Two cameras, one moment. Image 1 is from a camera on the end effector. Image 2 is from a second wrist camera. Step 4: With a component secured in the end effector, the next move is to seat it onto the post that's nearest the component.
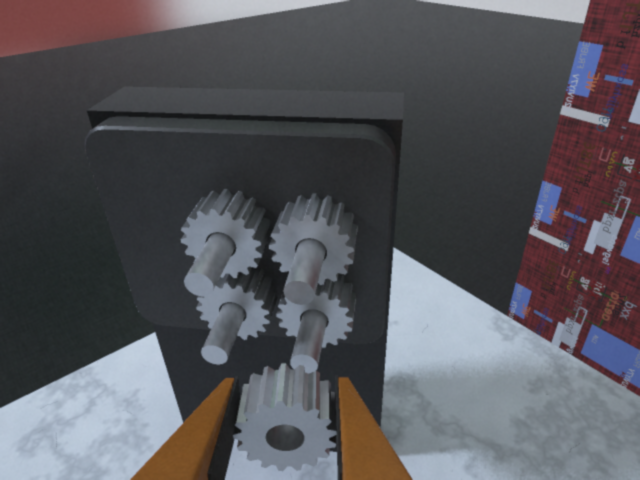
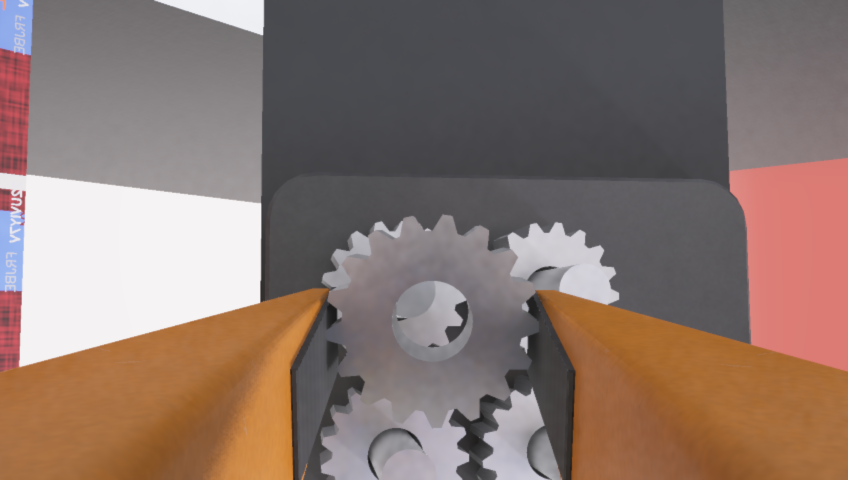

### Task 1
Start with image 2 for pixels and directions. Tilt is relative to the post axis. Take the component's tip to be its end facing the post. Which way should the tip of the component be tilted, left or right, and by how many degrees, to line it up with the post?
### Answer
Left, 9 degrees
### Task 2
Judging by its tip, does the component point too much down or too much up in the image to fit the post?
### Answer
up
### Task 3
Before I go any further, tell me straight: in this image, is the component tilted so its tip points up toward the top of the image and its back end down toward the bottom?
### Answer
Yes
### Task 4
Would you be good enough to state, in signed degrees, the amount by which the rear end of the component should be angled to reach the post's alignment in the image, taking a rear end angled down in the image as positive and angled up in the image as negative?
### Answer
-6°
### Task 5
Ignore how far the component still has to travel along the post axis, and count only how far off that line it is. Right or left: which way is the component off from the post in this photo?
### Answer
It's off to the right.
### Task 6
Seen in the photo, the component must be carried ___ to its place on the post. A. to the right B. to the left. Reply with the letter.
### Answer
B
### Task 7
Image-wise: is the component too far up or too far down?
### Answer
Too far down
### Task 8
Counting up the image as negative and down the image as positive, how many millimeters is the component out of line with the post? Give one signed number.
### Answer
+3 mm
